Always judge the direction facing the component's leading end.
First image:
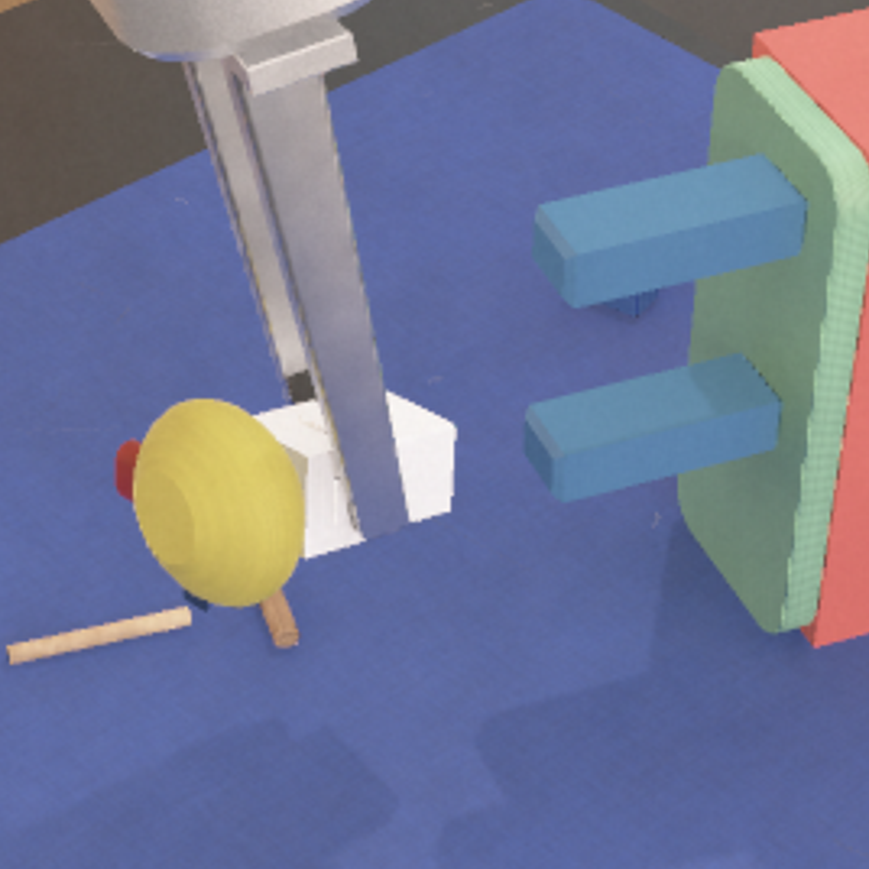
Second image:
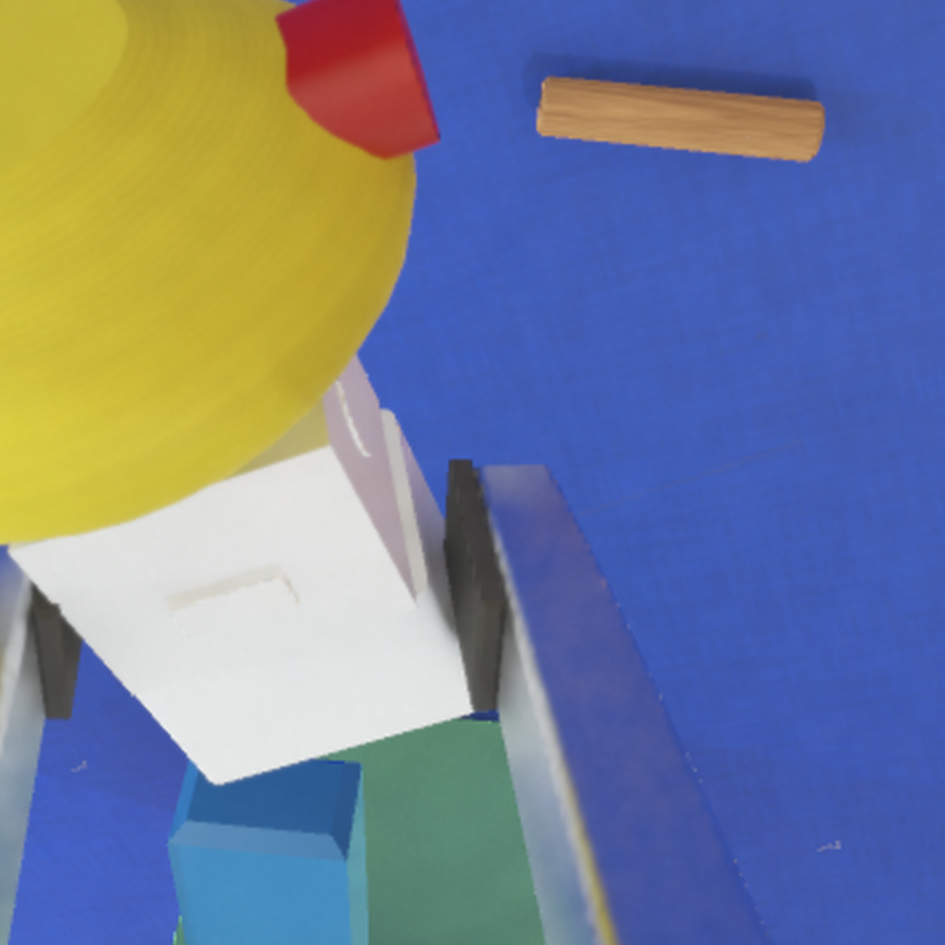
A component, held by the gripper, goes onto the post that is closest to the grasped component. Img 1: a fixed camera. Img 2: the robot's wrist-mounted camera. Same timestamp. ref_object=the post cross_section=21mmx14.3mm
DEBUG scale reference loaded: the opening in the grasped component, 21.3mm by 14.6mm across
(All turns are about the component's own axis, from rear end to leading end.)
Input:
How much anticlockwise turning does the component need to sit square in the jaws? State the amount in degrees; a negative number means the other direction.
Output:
4
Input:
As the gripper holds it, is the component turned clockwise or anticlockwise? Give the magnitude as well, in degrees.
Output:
Clockwise, 4°
